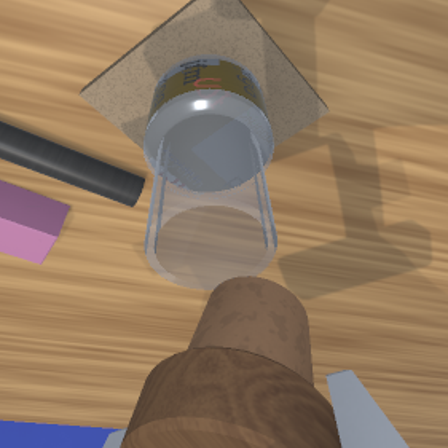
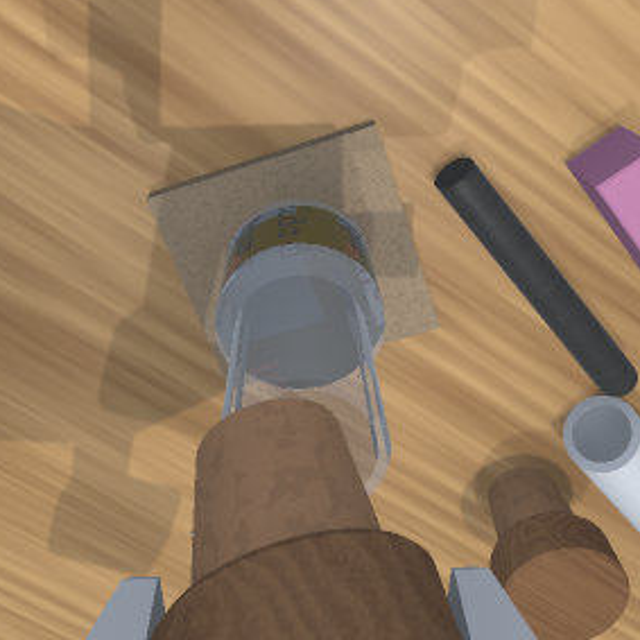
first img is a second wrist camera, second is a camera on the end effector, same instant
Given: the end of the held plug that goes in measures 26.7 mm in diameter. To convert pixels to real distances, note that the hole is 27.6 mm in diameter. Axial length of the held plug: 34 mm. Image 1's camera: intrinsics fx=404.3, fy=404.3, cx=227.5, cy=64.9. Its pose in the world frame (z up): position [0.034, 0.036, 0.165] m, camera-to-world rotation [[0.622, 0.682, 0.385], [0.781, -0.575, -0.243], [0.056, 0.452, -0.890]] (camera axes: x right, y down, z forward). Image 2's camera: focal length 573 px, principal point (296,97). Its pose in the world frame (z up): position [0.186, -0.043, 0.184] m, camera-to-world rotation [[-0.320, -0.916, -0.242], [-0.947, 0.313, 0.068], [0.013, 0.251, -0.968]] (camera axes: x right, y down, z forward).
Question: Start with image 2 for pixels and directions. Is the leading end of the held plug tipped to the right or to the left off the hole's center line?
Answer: left
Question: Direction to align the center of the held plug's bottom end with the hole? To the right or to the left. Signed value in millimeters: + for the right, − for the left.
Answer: 6
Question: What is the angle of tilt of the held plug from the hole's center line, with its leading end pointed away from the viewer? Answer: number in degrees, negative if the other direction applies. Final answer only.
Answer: -13
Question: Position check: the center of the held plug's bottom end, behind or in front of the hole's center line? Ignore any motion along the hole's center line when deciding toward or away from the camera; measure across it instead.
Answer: in front
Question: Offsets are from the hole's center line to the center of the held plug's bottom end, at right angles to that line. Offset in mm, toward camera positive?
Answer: 13 mm
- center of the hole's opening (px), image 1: (211,247)
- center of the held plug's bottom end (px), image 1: (256,316)
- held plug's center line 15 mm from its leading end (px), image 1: (246,384)
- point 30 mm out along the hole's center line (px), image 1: (214,391)
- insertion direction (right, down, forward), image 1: [-0.06, -0.45, 0.89]
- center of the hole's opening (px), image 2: (304,452)
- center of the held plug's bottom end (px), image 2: (269,446)
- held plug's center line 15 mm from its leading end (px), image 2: (287,552)
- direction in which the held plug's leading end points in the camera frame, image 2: [-0.21, -0.46, 0.86]
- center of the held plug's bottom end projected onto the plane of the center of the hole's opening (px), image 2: (271,394)
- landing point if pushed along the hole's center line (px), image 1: (251,272)
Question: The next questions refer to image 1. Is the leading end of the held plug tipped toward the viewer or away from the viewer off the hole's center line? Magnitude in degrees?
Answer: away, 9°
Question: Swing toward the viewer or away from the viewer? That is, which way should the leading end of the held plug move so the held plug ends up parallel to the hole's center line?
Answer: toward
